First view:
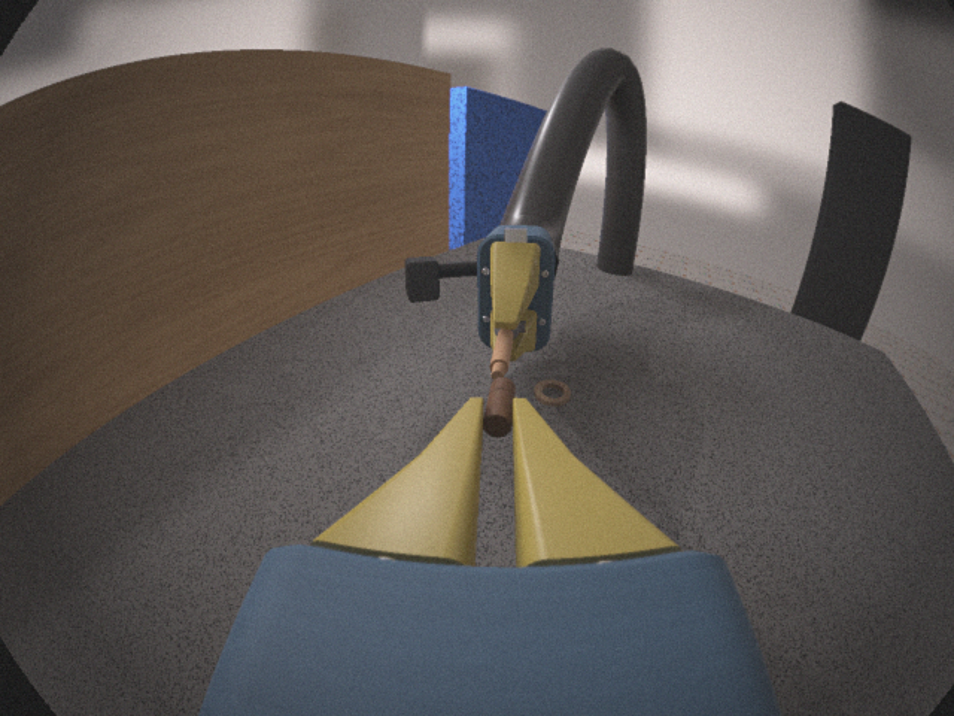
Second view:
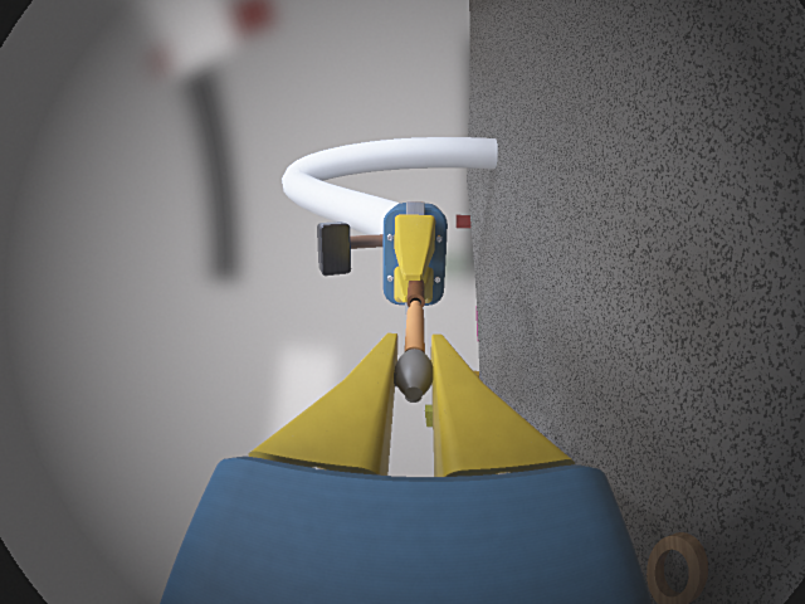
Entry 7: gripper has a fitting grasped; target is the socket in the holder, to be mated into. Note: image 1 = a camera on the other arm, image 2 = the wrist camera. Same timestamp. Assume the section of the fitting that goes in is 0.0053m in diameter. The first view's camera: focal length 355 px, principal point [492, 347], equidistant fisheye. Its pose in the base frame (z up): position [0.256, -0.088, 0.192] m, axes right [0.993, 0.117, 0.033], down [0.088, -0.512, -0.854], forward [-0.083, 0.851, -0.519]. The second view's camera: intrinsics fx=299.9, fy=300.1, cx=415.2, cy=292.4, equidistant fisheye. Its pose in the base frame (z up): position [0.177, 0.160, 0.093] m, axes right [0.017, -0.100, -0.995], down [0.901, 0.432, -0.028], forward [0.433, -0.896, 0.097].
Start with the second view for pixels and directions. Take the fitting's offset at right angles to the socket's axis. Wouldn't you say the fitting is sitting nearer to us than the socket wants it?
Yes
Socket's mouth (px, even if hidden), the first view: [503, 387]
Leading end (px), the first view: [497, 376]
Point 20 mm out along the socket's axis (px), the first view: [507, 363]
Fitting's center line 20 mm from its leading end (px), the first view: [501, 353]
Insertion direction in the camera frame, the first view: [-0.11, 0.43, -0.89]
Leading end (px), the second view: [415, 305]
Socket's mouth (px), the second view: [415, 302]
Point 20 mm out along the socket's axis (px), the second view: [415, 322]
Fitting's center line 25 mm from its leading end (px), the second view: [415, 332]
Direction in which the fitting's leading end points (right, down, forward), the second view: [0.01, -0.43, 0.90]
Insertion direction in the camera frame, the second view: [0.01, -0.43, 0.90]
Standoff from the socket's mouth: 8.8 mm
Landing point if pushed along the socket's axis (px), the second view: [415, 297]
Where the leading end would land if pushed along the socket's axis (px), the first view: [495, 387]
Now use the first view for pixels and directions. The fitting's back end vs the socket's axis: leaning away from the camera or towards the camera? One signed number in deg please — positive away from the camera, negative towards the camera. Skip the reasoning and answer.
0
